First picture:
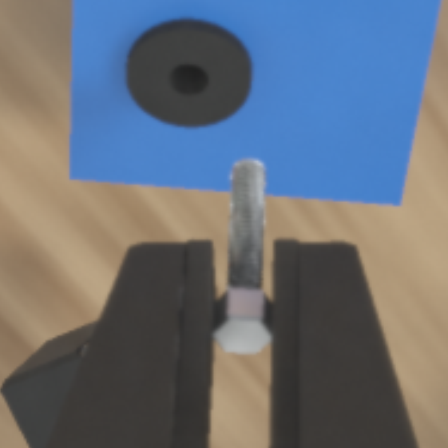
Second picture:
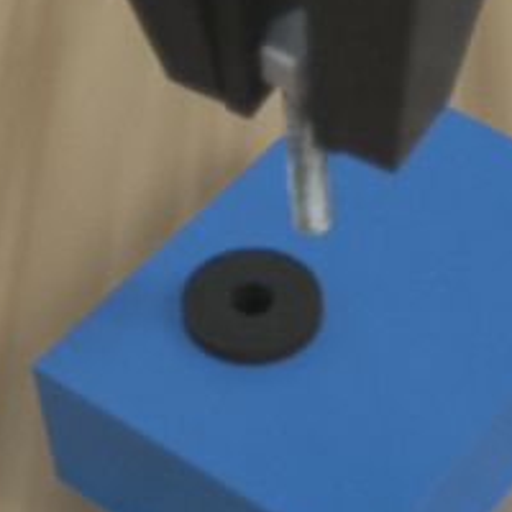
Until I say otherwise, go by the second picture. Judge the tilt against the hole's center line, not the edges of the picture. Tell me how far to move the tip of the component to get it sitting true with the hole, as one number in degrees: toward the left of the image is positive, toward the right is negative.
2°
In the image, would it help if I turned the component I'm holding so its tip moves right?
No
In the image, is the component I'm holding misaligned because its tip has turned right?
Yes
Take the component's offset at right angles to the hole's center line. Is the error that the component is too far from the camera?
No
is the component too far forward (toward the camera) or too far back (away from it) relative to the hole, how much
too far forward, 3.4 mm
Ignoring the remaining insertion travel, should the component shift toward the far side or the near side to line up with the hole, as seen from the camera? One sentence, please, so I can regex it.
It should shift toward the far side.
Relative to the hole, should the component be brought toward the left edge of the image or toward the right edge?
It should be brought toward the left edge.
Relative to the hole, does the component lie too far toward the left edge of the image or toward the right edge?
It lies too far toward the right edge.
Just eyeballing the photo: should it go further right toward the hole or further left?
It should go further left.
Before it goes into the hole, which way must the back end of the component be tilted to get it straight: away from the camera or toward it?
The back end must be tilted 4° away from the camera.
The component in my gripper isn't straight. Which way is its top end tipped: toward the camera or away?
Toward the camera.
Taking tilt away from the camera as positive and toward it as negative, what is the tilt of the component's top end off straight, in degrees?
-4°
